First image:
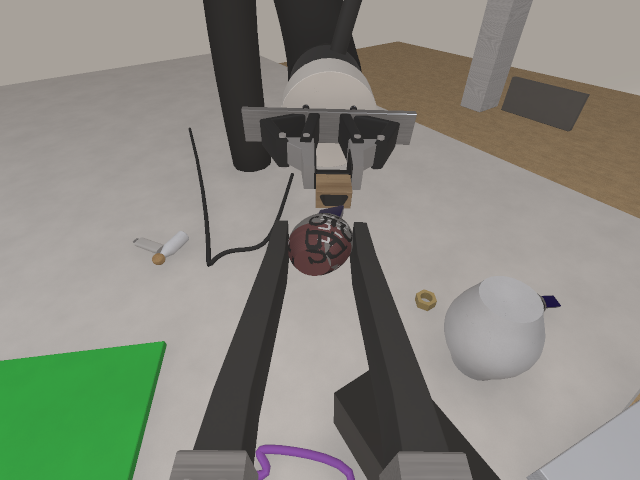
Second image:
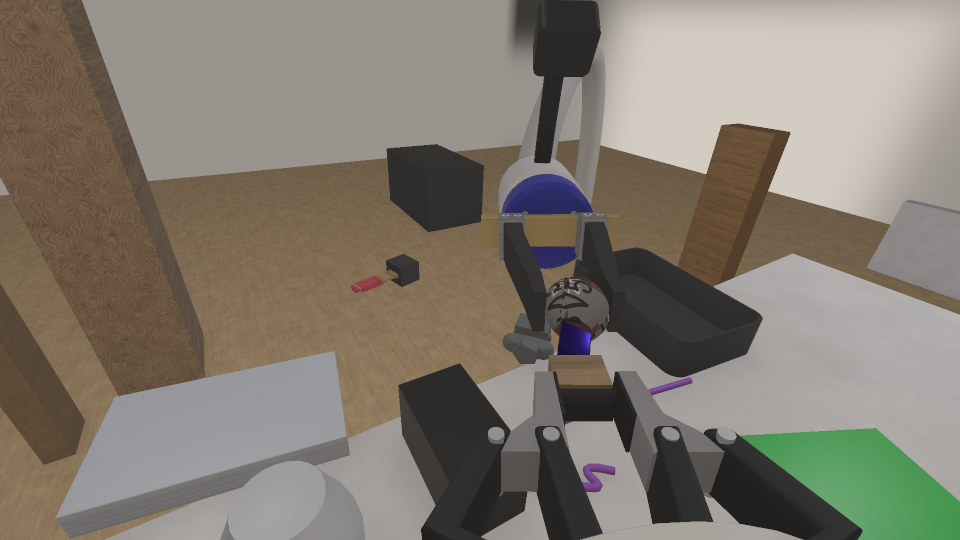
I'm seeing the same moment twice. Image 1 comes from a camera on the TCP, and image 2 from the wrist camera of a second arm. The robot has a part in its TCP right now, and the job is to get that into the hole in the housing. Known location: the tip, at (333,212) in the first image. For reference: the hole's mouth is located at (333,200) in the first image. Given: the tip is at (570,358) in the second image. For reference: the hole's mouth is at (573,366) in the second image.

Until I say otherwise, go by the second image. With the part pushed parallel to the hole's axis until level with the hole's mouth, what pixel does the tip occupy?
(574,370)
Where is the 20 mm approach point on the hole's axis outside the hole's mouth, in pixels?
(564,336)
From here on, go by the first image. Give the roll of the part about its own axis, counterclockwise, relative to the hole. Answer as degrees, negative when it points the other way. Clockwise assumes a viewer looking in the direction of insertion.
23
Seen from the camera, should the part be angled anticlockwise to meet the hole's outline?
No
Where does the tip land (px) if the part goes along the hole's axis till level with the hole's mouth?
(332,203)
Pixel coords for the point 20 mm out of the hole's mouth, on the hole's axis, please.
(335,224)
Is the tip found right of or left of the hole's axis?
left
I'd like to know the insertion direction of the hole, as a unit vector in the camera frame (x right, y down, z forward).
[-0.01, -0.71, 0.71]
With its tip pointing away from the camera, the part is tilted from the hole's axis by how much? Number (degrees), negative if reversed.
13
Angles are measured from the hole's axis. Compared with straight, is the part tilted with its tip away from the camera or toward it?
It's tilted with its tip away from the camera.
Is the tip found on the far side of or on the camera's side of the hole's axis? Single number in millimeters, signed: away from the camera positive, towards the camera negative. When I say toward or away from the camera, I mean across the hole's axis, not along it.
2.1
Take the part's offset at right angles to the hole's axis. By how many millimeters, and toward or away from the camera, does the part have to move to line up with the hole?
2.1 mm toward the camera.
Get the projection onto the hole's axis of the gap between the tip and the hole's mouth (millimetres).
7.5
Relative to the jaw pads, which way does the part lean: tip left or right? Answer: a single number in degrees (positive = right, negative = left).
13
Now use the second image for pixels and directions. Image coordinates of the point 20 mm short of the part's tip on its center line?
(574,325)
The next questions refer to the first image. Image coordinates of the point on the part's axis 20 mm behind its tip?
(325,230)
